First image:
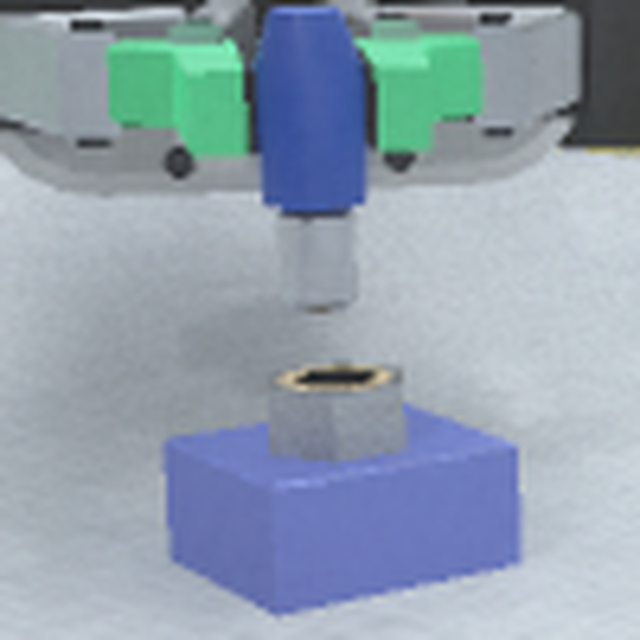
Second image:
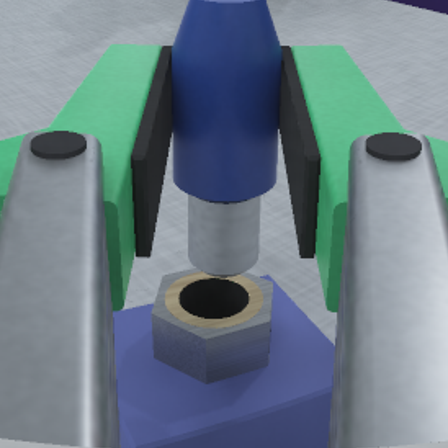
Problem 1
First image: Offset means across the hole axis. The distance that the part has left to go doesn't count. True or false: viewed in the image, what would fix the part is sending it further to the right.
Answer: True
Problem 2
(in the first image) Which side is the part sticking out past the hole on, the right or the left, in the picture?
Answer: left
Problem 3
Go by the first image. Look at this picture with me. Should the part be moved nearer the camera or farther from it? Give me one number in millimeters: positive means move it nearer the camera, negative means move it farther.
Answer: +3.5 mm
